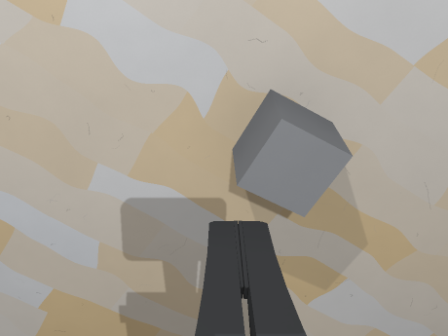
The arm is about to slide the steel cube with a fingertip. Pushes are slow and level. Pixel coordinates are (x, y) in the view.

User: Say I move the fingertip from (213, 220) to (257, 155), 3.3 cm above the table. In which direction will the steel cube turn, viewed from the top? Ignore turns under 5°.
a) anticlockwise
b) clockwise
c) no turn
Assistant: b
